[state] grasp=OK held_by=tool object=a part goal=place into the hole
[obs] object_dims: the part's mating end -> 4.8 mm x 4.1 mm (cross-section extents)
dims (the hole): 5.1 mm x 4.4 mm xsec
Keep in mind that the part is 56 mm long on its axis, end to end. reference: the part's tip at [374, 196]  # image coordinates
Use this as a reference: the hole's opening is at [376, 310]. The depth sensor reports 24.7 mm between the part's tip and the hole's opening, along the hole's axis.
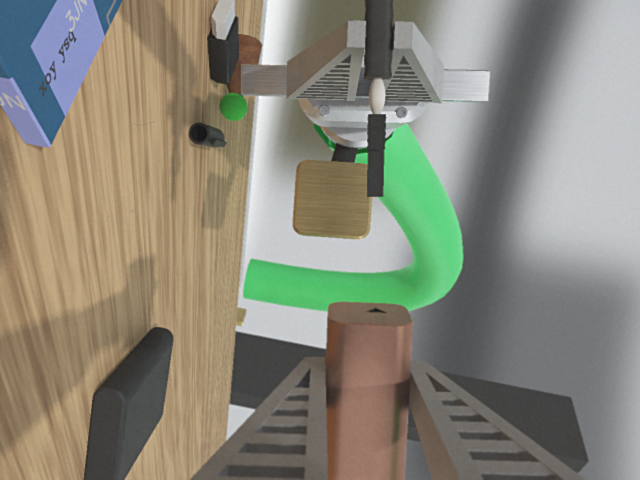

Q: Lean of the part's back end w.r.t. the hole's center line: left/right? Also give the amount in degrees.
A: Left, 1°
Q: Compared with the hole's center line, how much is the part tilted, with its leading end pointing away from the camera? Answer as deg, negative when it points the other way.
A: 4
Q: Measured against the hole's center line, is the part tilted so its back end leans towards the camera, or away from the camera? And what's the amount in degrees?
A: Towards, 4°
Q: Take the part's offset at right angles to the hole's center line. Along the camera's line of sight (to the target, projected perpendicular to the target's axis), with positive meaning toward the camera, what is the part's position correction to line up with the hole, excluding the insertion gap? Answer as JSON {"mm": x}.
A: {"mm": 35}
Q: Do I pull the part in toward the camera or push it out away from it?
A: Pull it in toward the camera, 35 mm.
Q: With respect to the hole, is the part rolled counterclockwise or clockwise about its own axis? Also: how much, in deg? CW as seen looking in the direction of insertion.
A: Can't tell exactly from this view: somewhere between 12° clockwise and 17° counterclockwise. A closer look or another angle would help.
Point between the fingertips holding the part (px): [379, 34]
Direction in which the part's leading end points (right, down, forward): [0.00, 0.98, 0.20]
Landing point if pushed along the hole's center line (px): [371, 280]
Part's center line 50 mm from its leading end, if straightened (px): [382, 15]
